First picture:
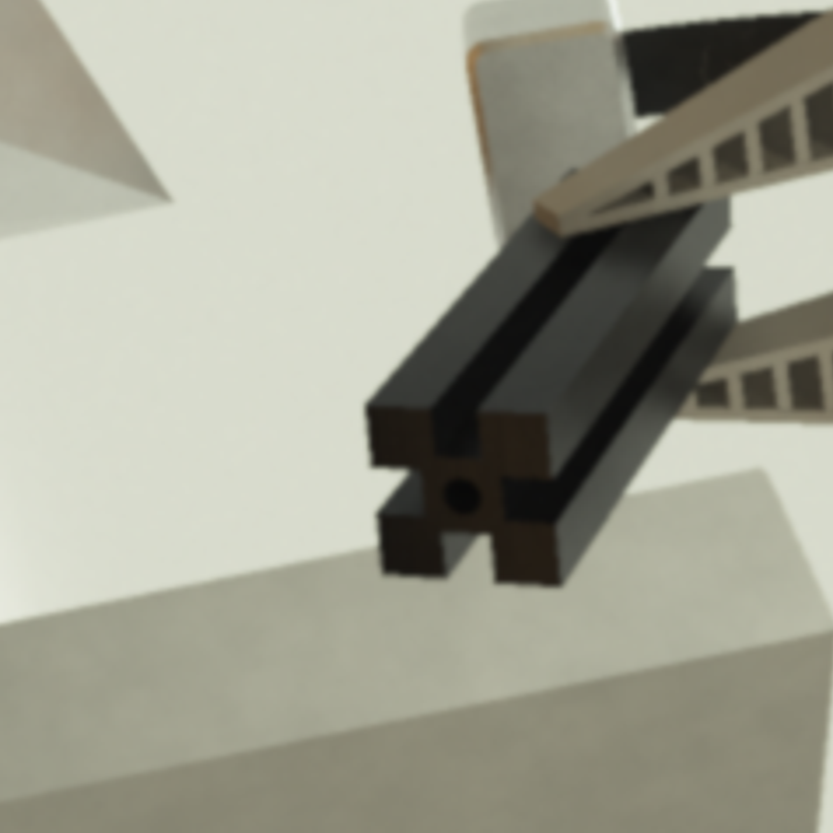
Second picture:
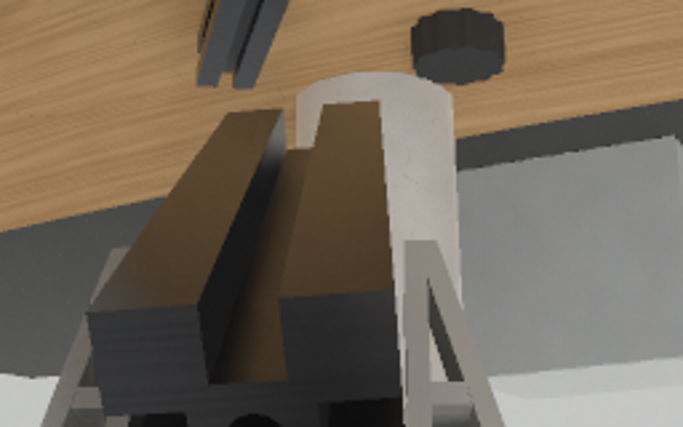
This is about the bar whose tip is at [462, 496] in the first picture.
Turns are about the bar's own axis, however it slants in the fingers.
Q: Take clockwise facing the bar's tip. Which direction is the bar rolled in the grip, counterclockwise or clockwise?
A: Clockwise
